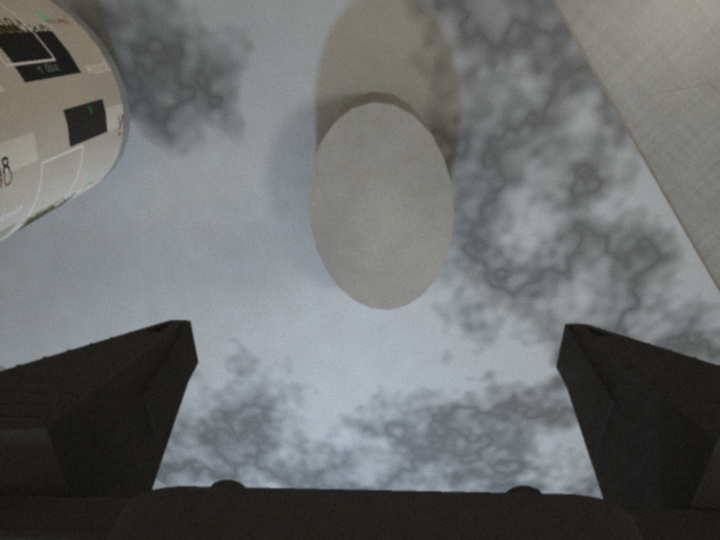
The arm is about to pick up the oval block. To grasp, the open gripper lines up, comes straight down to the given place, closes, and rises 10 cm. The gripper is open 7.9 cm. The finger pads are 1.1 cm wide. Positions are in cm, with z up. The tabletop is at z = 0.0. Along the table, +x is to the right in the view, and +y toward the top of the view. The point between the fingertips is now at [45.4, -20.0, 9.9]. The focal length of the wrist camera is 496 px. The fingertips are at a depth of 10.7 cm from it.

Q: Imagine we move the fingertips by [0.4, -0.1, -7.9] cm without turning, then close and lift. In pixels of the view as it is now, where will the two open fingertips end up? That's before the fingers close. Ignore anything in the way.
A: [276, 219] and [496, 219]

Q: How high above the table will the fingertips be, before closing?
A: 2.0 cm

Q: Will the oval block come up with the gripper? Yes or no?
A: Yes

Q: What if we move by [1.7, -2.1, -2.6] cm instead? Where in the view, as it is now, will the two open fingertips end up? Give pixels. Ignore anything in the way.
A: [295, 350] and [577, 353]

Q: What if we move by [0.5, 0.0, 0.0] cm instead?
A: [218, 342] and [585, 346]
